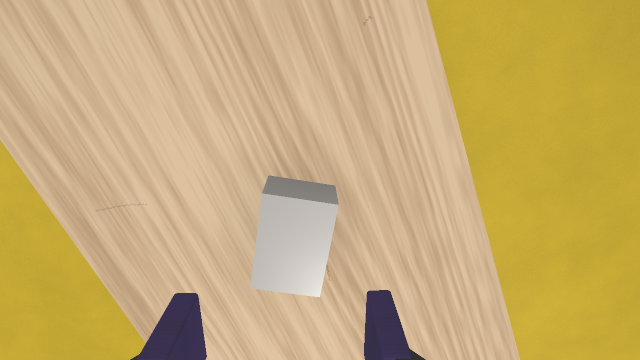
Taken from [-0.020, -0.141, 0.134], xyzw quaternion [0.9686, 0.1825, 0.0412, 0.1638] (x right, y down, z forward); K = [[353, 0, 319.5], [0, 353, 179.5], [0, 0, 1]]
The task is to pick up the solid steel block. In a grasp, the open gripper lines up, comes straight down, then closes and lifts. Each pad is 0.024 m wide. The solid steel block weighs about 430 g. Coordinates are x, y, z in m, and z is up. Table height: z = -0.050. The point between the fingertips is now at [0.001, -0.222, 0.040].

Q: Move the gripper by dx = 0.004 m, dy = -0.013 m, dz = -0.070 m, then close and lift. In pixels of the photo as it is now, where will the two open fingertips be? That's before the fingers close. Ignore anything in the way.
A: [243, 249] and [343, 248]

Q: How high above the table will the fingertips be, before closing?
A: 0.020 m

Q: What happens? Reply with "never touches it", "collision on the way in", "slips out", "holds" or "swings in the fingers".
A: holds

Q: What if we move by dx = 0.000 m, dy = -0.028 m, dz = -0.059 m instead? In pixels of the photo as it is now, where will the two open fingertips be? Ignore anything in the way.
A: [222, 284] and [326, 282]

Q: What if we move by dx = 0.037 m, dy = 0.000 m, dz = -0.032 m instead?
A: [310, 296] and [433, 294]

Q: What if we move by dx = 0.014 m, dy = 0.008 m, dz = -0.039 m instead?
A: [266, 255] and [389, 253]
